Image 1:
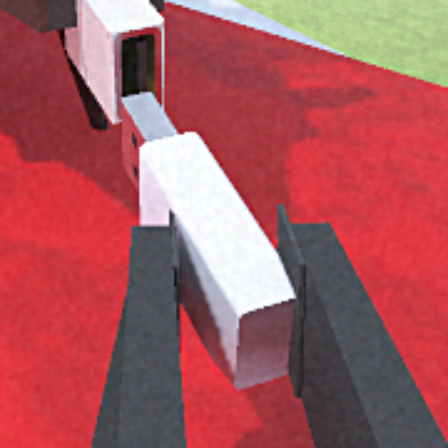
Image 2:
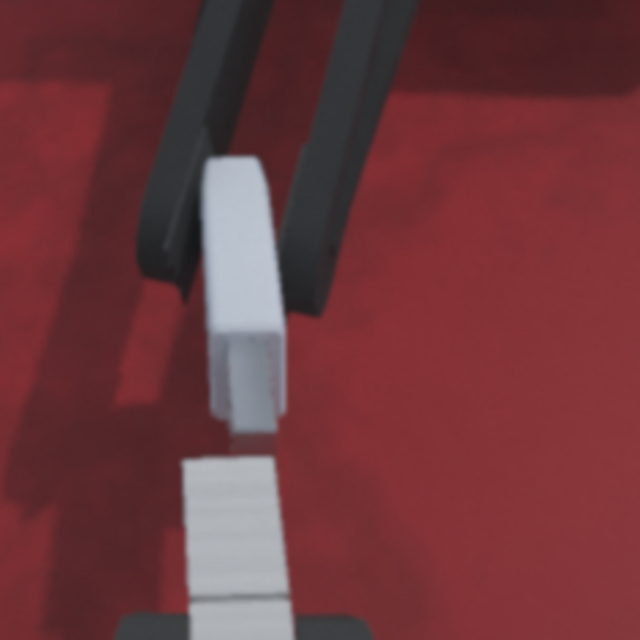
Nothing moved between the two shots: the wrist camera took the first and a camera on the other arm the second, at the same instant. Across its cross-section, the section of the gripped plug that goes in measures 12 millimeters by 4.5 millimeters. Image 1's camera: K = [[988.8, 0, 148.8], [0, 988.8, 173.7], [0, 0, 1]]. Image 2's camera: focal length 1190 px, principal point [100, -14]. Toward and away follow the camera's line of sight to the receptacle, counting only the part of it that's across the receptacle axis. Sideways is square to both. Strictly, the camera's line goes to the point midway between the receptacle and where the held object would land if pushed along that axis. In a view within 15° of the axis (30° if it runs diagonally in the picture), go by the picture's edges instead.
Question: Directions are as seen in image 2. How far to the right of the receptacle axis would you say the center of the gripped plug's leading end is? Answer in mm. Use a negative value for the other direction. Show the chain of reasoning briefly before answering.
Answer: Tip at [255, 469], receptacle at [230, 506]
Gap along the axis ≈ 6.7 mm
Pushed straight in, it lands at [262, 531]
Its miss has a component of 29.7 px to the right
Scale that way ≈ 10.38 px/mm
Offset = 29.7 / 10.38 = 2.9 mm
Answer: 2.9
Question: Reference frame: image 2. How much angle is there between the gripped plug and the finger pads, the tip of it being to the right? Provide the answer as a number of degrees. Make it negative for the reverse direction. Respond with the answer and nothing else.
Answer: 20
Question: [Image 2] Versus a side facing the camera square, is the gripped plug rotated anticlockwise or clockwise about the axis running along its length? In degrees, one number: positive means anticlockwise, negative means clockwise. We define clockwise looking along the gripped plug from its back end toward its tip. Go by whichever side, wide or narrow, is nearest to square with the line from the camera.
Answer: 3
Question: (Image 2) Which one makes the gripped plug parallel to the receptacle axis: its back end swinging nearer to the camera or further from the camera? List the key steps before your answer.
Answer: Tip at [255, 469]
30 mm back along its center line: [237, 260]
If it were straight, that would be at [233, 252]
The difference has a component of 8.2 px further from the camera
At about 5.74 px/mm, that's 8.2 / 5.74 = 1.4 mm
Its back end leans asin(1.4 / 30) = 3° that way, so its tip points nearer to the camera
Answer: nearer
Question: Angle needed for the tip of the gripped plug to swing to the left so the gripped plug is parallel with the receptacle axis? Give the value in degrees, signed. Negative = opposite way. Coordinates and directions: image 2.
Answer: -1
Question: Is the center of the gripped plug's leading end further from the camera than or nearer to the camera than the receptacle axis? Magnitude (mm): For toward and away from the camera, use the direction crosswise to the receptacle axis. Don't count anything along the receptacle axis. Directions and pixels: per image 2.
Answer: 4.4 mm further
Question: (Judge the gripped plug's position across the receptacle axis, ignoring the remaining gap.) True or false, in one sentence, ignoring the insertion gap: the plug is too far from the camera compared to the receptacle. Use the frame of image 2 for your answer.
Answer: True, it is too far from the camera.
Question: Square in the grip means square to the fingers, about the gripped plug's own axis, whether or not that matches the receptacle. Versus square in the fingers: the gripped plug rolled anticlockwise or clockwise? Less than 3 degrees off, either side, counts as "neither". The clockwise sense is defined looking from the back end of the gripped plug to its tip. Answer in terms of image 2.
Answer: neither
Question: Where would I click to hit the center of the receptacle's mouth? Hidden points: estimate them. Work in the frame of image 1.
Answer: [138, 74]
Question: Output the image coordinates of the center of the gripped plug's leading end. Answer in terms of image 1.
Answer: [136, 128]
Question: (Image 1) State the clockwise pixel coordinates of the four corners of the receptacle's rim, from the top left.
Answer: [119, 39], [154, 32], [156, 107], [123, 115]
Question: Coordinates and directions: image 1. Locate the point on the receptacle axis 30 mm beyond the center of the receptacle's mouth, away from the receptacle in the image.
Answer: [226, 195]
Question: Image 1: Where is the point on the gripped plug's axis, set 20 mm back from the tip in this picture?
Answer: [190, 219]
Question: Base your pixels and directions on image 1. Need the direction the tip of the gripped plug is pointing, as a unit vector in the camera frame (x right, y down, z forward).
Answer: [-0.35, -0.60, 0.72]
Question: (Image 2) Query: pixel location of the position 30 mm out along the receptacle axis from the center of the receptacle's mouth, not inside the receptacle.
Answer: [211, 270]
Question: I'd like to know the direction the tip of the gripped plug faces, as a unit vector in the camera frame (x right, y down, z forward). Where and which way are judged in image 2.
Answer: [-0.04, 0.51, -0.86]
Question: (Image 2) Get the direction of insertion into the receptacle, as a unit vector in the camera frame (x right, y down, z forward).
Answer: [-0.02, 0.55, -0.83]
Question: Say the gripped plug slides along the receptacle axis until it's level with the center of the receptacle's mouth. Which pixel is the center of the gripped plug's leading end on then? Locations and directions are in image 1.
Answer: [120, 104]
